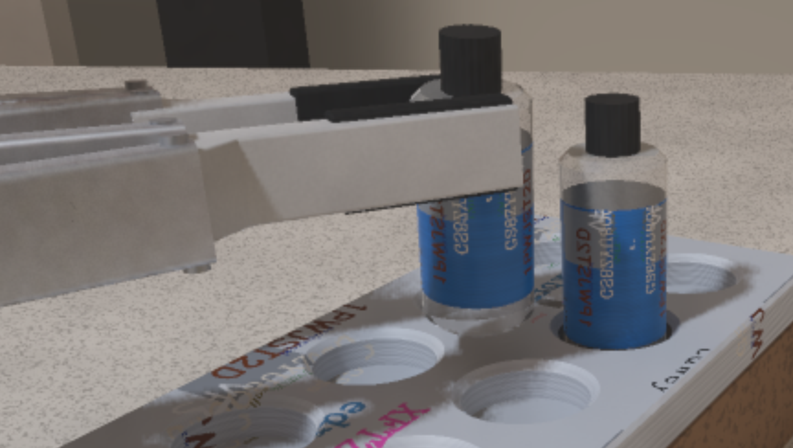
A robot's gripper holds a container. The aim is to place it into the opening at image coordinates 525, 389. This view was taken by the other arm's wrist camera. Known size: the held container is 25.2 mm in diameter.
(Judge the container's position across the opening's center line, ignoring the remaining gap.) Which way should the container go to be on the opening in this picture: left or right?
right

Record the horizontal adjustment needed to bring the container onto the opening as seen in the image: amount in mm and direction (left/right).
9 mm right

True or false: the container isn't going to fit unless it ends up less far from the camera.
True

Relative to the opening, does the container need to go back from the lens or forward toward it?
Forward toward the lens, 22 mm.

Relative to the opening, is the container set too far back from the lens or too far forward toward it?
Too far back from the lens, 22 mm.

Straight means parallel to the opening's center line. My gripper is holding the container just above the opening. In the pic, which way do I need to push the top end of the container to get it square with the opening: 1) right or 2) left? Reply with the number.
2

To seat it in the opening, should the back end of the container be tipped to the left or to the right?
left

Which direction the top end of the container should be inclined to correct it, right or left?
It should be inclined to the left.

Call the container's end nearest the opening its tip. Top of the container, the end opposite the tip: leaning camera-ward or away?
Camera-ward

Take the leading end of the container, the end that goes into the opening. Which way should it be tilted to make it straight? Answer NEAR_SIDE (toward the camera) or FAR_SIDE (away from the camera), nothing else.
NEAR_SIDE

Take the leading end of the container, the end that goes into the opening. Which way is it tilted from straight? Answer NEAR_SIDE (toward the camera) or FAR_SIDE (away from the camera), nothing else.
FAR_SIDE
